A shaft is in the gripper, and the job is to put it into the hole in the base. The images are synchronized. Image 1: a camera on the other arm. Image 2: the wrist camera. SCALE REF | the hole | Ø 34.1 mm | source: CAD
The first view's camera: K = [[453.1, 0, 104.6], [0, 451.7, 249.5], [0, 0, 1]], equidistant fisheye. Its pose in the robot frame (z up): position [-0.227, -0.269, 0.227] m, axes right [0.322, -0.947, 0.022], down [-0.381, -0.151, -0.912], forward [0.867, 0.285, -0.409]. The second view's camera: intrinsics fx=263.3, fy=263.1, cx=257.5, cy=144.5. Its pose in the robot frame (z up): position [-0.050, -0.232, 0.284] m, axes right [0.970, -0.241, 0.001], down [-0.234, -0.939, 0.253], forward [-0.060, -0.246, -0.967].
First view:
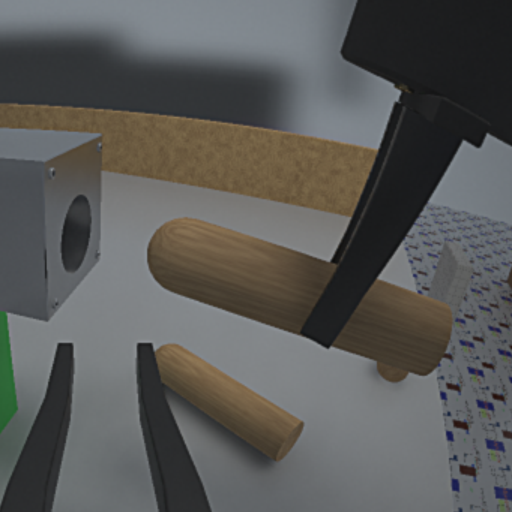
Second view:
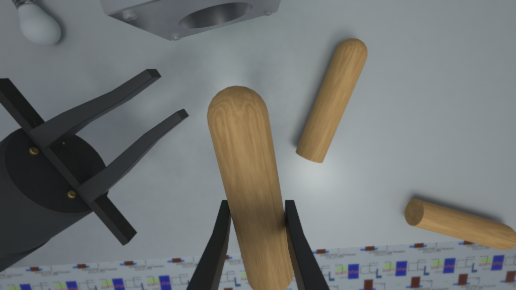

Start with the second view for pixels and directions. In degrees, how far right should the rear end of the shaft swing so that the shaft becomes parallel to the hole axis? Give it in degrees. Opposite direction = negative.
3
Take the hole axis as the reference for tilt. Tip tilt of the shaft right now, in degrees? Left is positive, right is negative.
-3°
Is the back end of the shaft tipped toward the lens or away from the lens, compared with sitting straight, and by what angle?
Away from the lens, 9°
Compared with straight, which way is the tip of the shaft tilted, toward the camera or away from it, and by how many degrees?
Toward the camera, 9°
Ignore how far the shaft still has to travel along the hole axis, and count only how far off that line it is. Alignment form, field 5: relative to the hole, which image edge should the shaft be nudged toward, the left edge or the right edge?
Right edge
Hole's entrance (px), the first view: (77, 234)
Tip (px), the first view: (150, 244)
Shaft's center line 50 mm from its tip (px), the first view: (269, 283)
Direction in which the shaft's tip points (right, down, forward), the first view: [-0.91, -0.31, 0.29]
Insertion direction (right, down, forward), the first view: [-0.95, -0.15, 0.29]
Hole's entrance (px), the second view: (215, 16)
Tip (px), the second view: (231, 87)
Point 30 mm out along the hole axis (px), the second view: (233, 82)
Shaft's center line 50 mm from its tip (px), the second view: (250, 177)
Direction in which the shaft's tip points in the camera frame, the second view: [-0.17, -0.91, -0.38]
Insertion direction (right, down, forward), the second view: [-0.24, -0.94, -0.25]
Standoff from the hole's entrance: 31.9 mm
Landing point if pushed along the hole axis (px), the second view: (212, 16)
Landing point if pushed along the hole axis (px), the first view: (76, 233)
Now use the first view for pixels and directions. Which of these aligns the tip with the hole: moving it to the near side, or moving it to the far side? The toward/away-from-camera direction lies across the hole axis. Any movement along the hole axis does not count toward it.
Far side
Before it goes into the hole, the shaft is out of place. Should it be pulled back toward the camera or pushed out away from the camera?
Pushed out
